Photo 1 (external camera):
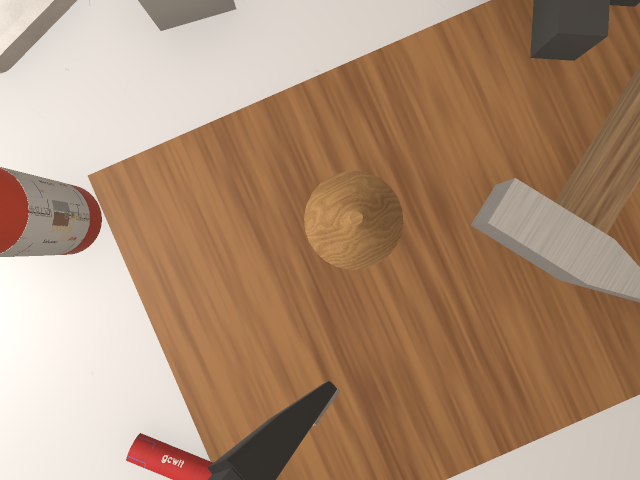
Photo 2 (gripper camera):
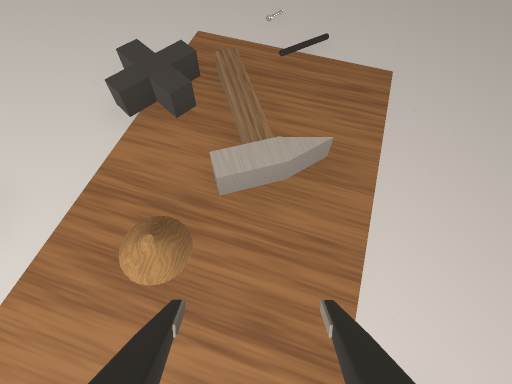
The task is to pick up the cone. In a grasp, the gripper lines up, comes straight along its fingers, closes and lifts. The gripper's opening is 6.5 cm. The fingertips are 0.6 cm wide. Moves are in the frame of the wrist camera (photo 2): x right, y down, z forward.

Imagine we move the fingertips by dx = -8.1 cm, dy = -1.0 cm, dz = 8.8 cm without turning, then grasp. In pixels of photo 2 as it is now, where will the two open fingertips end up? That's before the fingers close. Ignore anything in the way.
(105, 249) and (190, 249)

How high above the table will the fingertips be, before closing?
1.8 cm

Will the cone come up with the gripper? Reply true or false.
false

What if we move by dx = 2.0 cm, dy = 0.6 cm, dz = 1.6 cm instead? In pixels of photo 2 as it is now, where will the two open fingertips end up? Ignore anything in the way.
(229, 305) and (350, 306)
